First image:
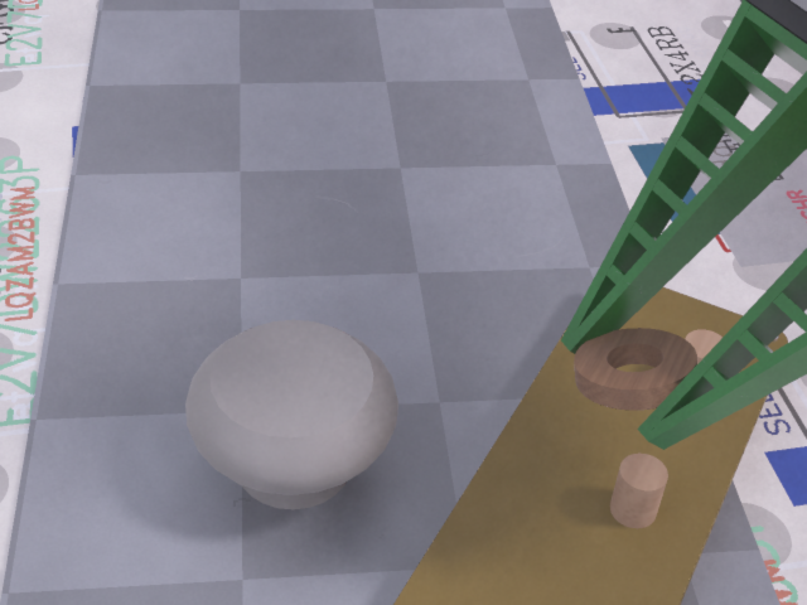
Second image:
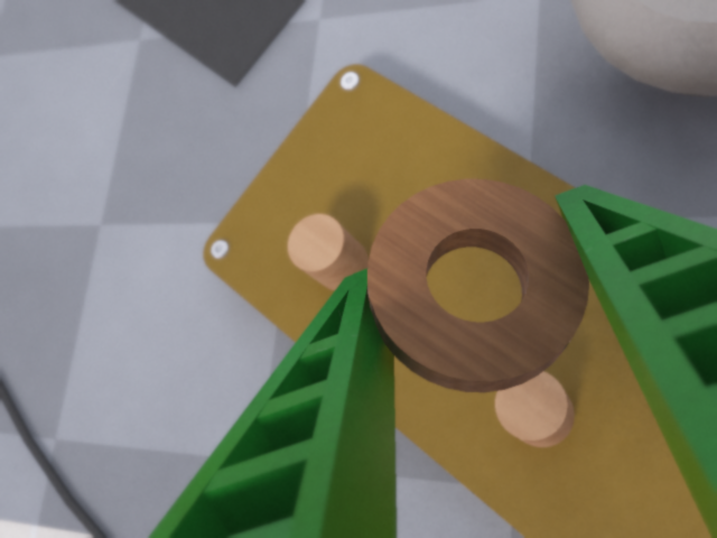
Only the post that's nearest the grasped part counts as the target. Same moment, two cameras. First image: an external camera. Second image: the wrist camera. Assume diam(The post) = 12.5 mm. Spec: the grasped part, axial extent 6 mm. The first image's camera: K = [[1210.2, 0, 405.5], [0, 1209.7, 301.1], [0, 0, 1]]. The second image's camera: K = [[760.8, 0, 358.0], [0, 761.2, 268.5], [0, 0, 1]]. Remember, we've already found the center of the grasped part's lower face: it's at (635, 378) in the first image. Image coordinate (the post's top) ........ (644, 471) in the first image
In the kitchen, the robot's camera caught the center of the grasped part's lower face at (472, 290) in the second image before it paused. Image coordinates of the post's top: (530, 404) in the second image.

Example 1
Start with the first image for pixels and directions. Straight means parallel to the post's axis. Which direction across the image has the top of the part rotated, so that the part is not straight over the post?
Left
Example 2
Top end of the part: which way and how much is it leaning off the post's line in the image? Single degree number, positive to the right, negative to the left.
-14°
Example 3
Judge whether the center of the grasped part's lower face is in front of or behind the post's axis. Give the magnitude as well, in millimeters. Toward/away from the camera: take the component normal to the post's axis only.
in front, 7.1 mm
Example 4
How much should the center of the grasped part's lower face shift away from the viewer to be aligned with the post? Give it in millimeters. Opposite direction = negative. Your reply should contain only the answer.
7.1
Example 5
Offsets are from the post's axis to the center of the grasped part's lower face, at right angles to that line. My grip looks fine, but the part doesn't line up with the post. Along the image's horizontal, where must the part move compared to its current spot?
To the right of it.
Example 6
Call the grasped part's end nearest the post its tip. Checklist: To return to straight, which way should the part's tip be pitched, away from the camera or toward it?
The tip should be pitched 12° away from the camera.
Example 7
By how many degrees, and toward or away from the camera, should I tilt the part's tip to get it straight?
12 degrees, away from the camera.
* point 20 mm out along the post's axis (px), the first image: (658, 420)
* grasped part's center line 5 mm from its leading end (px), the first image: (635, 359)
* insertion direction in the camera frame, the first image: [-0.05, 0.73, 0.68]
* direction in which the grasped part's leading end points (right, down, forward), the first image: [0.12, 0.88, 0.45]
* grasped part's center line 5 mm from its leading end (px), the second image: (476, 276)
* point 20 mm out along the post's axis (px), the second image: (513, 387)
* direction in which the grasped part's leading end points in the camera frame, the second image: [0.04, 0.41, 0.91]
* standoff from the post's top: 39.0 mm
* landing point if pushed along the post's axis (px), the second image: (515, 347)
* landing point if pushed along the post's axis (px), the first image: (608, 483)
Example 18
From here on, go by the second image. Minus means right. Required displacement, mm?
-2.0 mm
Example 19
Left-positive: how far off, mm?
2.0 mm
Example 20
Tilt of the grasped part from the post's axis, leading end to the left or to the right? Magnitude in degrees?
left, 17 degrees
